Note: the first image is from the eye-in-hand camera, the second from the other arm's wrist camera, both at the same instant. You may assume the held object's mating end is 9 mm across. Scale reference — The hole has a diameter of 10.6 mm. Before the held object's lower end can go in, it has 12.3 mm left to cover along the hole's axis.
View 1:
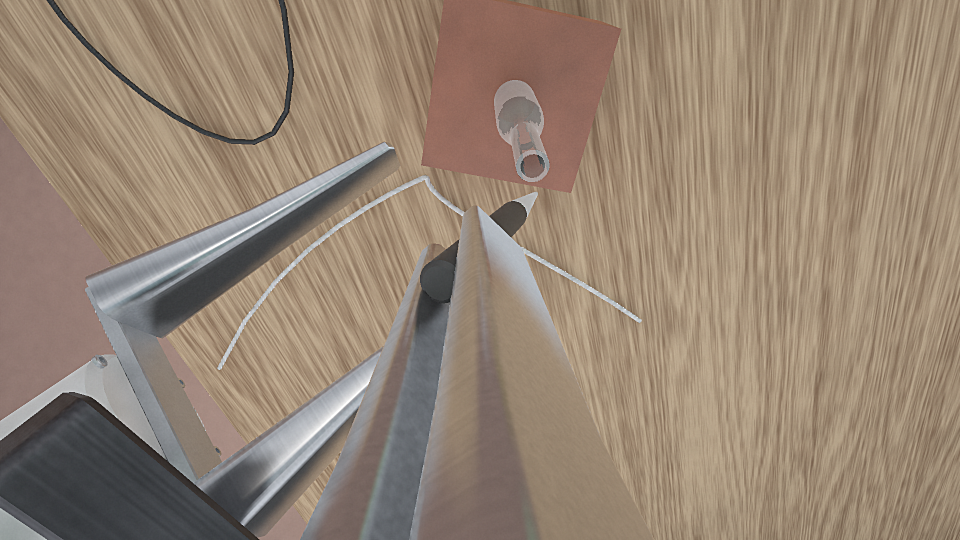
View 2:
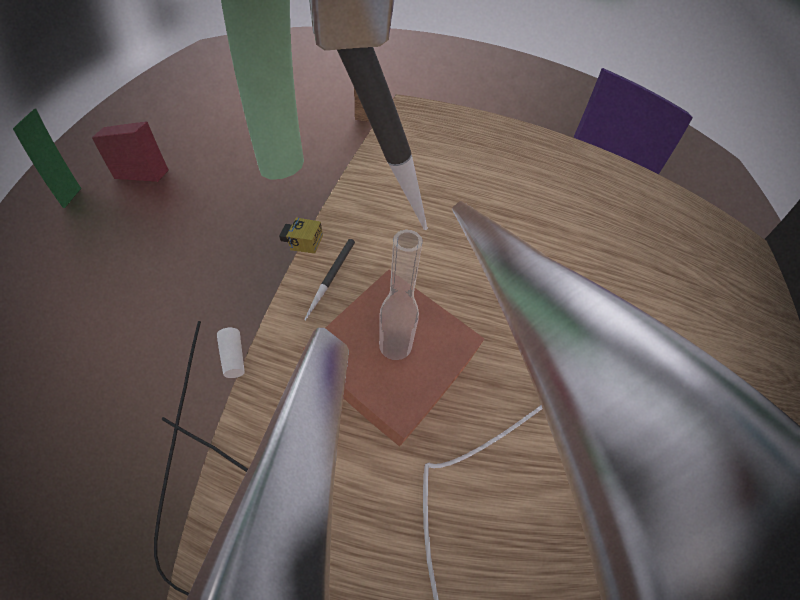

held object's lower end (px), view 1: (535, 193)
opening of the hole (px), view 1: (532, 166)
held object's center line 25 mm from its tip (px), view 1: (524, 204)
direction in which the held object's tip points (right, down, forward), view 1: [0.27, -0.29, 0.92]
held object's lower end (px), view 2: (425, 228)
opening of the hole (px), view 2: (407, 240)
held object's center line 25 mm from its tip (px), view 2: (412, 193)
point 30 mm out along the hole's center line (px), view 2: (413, 193)
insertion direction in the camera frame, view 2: [-0.06, 0.52, 0.85]
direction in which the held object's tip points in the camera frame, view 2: [0.27, 0.38, 0.88]
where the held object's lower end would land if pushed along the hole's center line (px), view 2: (422, 246)
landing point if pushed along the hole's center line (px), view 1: (533, 183)

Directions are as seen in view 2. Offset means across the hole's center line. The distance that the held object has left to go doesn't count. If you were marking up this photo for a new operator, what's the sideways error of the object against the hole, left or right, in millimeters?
Right, 7.4 mm

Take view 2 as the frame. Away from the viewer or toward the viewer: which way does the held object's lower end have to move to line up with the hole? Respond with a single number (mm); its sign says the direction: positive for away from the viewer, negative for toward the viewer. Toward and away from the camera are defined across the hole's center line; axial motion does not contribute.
2.3

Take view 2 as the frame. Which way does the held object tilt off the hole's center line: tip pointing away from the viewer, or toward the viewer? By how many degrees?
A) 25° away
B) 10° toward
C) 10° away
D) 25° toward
C

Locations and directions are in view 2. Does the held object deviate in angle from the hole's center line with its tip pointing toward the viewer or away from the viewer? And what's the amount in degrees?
10° away

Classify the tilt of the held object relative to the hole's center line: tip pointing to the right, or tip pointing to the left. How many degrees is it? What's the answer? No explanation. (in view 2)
17° right

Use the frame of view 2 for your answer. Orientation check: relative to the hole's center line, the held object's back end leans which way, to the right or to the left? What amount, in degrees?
17° left

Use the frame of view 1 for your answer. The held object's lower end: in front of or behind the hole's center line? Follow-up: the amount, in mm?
7.6 mm behind

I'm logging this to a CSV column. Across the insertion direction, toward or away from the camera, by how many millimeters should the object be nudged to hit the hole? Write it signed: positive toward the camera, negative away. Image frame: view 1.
7.6
